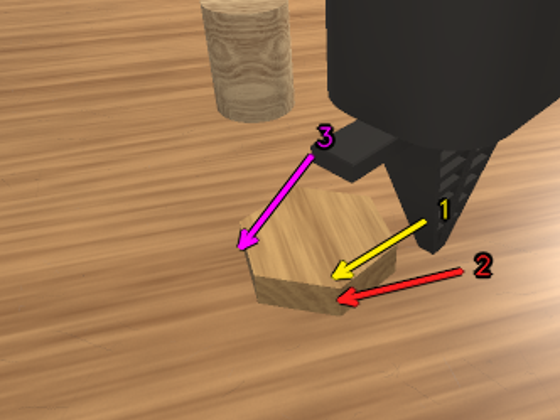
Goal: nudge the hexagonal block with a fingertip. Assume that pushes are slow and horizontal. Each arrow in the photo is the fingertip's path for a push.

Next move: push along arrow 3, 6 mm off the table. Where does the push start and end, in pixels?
From (310, 156) to (241, 246)

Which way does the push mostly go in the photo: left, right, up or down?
down

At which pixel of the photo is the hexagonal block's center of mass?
(317, 246)

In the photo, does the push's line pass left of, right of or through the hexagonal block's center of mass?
Left of it

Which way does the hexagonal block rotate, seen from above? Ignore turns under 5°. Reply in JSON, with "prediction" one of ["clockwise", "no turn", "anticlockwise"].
{"prediction": "anticlockwise"}
